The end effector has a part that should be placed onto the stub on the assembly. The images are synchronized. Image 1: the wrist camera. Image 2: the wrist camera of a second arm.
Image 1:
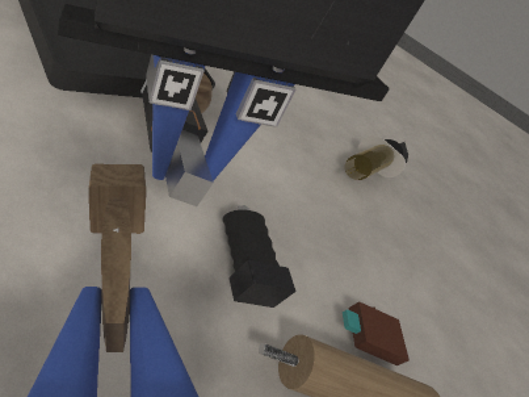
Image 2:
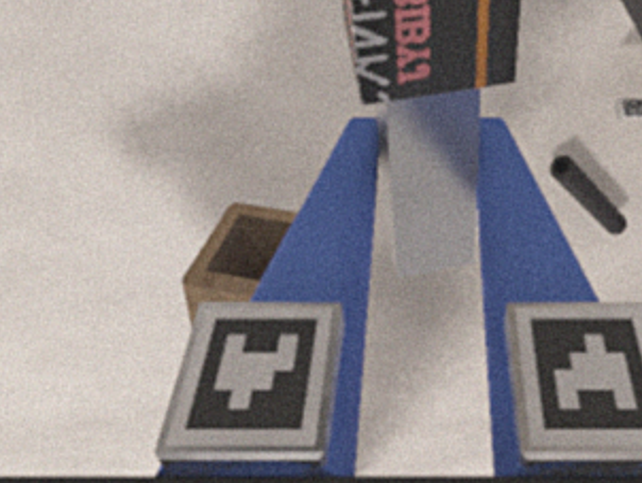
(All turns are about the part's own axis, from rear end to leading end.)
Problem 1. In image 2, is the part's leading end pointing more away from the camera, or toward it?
Toward
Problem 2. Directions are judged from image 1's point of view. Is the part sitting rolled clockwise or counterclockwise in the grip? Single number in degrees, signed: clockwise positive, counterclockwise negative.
0
